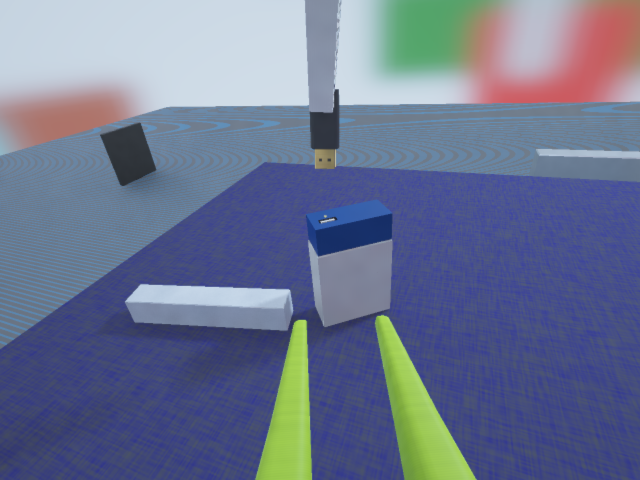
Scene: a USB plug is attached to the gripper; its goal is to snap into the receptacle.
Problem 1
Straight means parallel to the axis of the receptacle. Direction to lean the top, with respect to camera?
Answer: Toward the camera.
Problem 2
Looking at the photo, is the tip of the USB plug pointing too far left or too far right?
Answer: It's pointing too far left.
